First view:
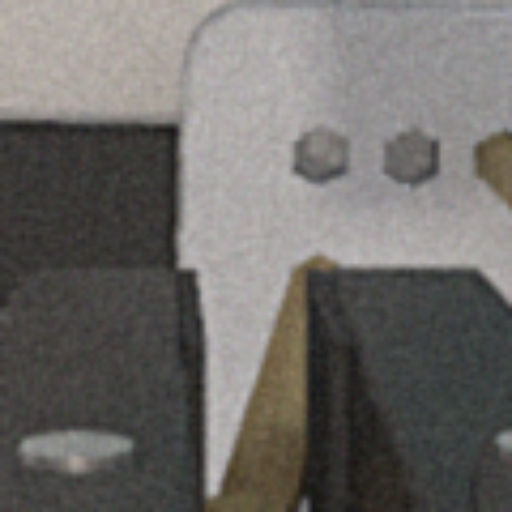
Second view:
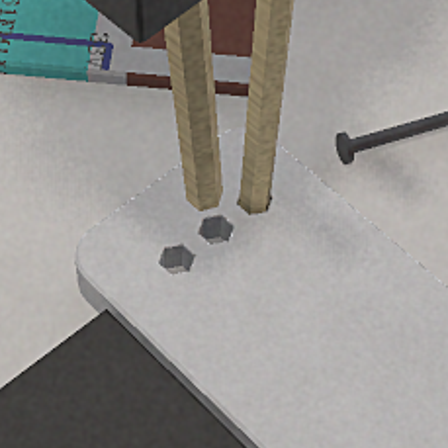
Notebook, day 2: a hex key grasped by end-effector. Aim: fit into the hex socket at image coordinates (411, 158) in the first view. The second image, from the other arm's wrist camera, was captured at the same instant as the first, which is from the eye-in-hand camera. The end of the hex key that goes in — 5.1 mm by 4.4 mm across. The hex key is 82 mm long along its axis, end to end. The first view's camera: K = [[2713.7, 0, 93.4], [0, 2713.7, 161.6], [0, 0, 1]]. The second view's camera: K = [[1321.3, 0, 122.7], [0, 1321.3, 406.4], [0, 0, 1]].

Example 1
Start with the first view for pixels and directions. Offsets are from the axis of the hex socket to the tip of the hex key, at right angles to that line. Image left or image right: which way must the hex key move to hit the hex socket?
Image right

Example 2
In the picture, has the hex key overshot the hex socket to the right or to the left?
It has overshot to the left.

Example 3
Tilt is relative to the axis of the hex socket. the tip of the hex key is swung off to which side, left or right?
right

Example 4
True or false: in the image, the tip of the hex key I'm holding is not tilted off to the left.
True

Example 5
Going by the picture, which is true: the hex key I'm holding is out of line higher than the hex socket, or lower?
lower

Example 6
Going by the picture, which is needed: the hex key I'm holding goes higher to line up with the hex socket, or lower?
higher

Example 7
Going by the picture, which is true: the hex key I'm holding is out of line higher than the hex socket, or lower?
lower
